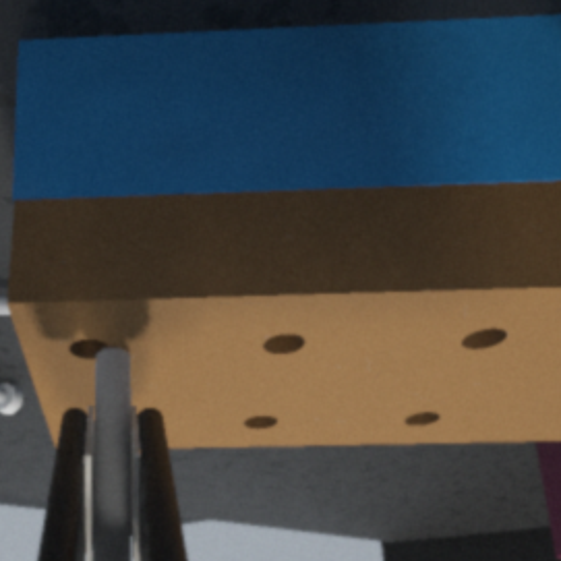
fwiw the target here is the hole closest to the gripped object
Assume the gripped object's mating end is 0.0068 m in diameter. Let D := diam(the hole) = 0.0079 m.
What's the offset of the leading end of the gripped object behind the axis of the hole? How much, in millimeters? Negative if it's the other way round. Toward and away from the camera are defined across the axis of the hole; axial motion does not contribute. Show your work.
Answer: Tip at (113, 352), hole at (89, 349)
Gap along the axis ≈ 0.2 mm
Pushed straight in, it lands at (113, 351)
Its miss has a component of 1.9 px away from the viewer
Scale that way ≈ 2.51 px/mm
Offset = 1.9 / 2.51 = 0.8 mm
So: 0.8
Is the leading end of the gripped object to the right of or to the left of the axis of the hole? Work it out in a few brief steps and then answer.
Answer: Tip at (113, 352), hole at (89, 349)
Gap along the axis ≈ 0.2 mm
Pushed straight in, it lands at (113, 351)
Its miss has a component of 24.1 px to the right
Scale that way ≈ 5.17 px/mm
Offset = 24.1 / 5.17 = 4.7 mm
So: right
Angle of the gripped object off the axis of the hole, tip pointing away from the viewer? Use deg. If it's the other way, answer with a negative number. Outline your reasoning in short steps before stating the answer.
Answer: If it were straight, the gripped object would be seen about 61° from end-on
It's seen about 61° from end-on
Its tail end leans 61 - 61 = 0°
So: 0
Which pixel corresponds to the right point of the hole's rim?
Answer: (109, 349)
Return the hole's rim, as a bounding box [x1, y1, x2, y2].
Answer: [68, 339, 109, 359]
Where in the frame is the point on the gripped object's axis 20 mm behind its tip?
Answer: (112, 448)
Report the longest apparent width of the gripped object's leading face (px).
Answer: 24
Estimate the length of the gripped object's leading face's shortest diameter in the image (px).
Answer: 11
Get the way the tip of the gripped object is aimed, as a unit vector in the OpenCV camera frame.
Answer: [0.01, -0.90, 0.44]
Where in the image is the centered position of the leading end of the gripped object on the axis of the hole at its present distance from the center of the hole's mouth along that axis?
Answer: (89, 350)
